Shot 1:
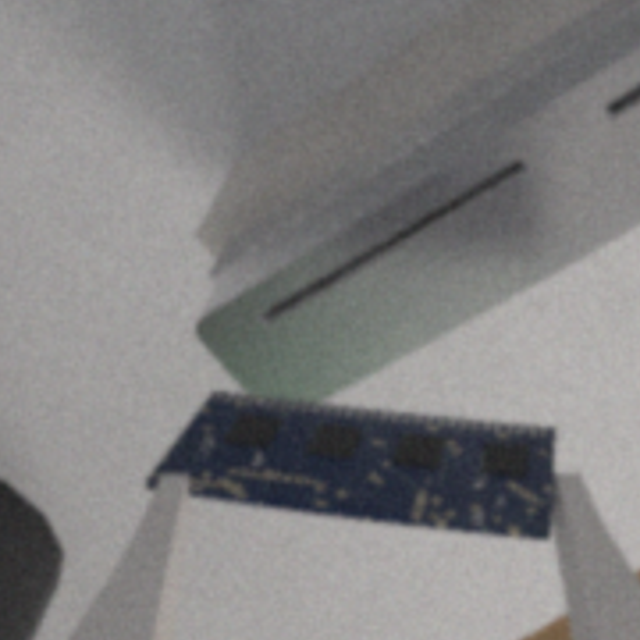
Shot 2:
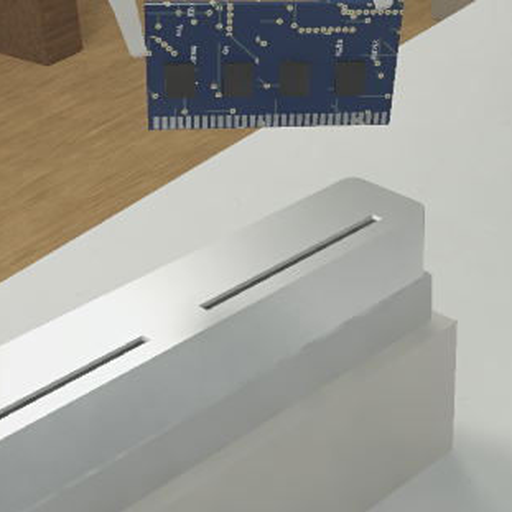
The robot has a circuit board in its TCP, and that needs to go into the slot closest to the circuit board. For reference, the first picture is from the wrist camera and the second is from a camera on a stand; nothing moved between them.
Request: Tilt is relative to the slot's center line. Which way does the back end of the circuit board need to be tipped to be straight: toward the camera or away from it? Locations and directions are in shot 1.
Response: The back end needs to be tipped away from the camera.

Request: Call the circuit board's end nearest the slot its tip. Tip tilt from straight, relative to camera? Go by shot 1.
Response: 10° away from the camera.

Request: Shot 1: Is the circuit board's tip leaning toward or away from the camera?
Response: It's leaning away from the camera.

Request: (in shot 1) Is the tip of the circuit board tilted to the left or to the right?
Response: The tip is tilted to the right.

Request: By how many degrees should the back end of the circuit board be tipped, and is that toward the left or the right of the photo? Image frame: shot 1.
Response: 5°, toward the right.

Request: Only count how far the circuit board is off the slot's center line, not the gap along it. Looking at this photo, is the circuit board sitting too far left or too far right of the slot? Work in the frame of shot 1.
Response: It's sitting too far right.

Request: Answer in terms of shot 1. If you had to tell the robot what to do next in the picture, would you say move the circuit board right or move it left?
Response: I'd say move it left.

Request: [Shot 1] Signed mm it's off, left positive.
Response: -5 mm

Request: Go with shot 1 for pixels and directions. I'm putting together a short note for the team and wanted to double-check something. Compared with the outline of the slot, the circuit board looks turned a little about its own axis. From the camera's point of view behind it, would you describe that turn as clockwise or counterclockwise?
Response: Clockwise

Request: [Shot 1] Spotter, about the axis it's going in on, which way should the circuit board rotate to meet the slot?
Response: Counterclockwise

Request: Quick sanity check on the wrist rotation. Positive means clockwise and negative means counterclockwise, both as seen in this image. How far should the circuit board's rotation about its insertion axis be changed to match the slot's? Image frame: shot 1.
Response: -37°

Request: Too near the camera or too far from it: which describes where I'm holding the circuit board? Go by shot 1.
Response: Too far from it.

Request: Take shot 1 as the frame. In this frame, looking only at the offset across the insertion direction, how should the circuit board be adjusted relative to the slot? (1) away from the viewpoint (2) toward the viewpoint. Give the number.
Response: 2

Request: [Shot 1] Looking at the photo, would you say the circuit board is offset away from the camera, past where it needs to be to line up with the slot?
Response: Yes
